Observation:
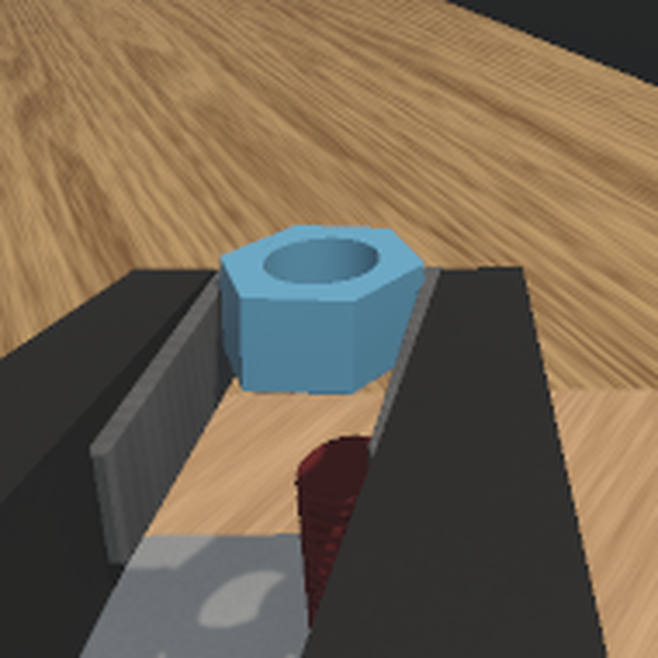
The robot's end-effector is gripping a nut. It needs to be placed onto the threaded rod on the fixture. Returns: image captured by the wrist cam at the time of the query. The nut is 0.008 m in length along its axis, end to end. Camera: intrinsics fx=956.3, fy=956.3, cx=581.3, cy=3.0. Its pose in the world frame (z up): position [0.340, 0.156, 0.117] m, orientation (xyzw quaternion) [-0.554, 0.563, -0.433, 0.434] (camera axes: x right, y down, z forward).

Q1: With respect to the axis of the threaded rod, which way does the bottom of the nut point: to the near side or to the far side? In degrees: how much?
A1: near side, 5°
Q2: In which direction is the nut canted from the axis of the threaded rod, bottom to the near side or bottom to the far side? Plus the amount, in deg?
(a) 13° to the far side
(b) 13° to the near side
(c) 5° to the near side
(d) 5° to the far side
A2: c
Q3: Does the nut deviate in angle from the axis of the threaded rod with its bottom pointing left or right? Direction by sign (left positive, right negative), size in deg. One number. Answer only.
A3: 5
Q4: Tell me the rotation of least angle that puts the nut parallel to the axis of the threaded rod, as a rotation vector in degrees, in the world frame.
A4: [-3, -6, 0]
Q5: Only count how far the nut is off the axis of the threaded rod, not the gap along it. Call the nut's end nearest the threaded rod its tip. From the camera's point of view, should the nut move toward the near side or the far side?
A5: Toward the far side.
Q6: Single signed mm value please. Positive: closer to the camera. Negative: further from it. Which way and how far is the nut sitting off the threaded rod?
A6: 4.2
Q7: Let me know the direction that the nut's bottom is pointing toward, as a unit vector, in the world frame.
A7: [-0.11, 0.05, -0.99]
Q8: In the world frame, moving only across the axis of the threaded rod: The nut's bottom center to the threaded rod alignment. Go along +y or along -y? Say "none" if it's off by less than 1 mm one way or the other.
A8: none
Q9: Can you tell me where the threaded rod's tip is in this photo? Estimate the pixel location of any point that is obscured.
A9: [344, 466]
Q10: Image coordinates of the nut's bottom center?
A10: [322, 347]
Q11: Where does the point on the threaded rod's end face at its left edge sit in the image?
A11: [295, 476]
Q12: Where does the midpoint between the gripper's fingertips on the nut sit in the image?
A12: [335, 311]
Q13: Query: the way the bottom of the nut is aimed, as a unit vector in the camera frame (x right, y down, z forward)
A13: [-0.04, 0.99, 0.14]
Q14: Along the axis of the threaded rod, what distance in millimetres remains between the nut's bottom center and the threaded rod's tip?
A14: 16.5 mm
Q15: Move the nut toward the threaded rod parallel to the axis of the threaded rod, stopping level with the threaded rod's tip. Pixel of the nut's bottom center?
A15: [335, 498]
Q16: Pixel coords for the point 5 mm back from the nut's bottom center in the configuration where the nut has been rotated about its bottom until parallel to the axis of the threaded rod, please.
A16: [317, 299]
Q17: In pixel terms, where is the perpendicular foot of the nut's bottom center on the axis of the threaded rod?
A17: [332, 320]
